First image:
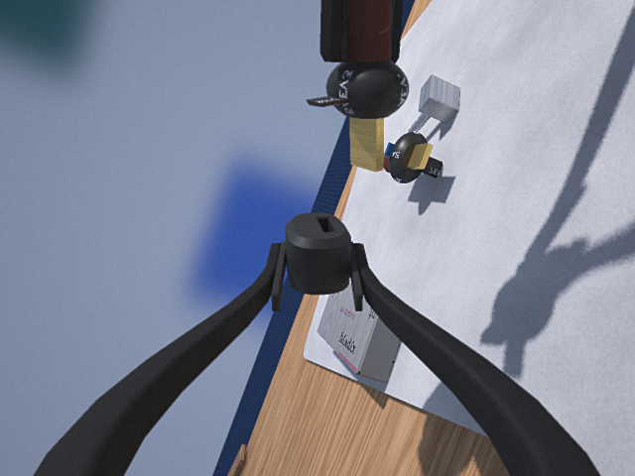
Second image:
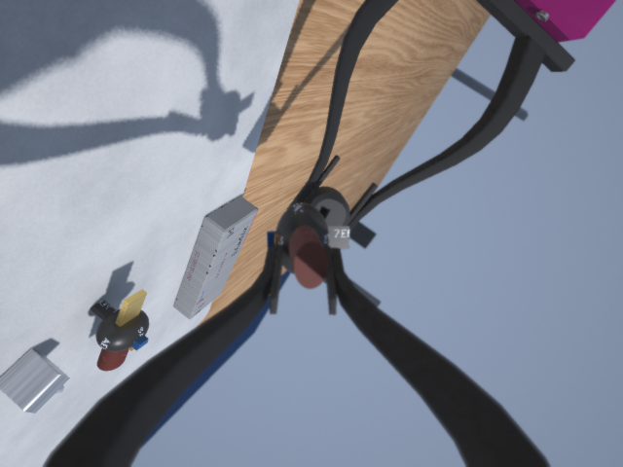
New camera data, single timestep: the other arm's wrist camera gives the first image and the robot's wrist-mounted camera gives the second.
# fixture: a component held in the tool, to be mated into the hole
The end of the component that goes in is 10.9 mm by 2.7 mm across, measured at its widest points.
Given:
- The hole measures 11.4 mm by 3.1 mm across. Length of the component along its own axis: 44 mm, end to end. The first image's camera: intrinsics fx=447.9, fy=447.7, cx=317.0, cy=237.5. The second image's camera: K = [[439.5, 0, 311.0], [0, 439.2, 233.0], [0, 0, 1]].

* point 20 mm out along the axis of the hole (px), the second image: (324, 235)
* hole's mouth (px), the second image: (319, 220)
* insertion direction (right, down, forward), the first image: [0.00, 0.92, 0.39]
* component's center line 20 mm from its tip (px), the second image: (301, 238)
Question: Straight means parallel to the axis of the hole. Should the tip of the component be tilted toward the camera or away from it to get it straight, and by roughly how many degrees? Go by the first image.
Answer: Toward the camera, 2.1°
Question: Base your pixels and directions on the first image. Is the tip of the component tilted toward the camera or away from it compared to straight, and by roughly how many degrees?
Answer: Away from the camera, 2.1°
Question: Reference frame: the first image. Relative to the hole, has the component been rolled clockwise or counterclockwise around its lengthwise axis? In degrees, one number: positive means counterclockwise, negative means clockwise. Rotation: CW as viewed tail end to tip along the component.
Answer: +26.3
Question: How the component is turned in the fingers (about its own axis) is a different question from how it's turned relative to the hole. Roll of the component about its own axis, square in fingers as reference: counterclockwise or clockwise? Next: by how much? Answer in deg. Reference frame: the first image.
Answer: 0.1° counterclockwise
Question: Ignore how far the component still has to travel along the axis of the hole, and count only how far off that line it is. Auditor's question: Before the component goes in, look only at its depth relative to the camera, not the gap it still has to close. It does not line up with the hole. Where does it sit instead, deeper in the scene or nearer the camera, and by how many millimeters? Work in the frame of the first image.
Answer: Deeper in the scene, 3.5 mm
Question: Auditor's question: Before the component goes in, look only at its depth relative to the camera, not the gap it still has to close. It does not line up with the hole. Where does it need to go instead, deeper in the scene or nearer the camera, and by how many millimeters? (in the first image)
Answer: Nearer the camera, 3.5 mm
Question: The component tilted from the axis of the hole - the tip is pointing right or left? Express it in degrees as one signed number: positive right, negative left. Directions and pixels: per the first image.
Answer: +3.1
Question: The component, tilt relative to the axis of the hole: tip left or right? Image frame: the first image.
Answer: right
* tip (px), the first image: (366, 167)
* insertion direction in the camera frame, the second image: [-0.07, -0.31, 0.95]
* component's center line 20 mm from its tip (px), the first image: (366, 93)
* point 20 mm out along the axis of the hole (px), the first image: (327, 155)
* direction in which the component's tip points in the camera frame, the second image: [-0.14, -0.31, 0.94]
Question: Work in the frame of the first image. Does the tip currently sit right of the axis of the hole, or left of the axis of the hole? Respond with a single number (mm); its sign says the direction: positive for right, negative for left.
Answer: +11.0
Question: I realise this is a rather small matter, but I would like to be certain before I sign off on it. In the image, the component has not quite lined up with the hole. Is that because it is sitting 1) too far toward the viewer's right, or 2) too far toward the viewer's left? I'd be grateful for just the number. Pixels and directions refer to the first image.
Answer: 1
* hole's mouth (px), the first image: (326, 224)
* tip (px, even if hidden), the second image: (295, 221)
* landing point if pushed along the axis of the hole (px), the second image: (293, 210)
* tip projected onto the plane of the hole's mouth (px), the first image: (364, 220)
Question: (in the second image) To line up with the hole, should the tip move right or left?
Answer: right
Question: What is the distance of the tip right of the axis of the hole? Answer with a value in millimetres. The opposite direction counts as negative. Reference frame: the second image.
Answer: -9.4
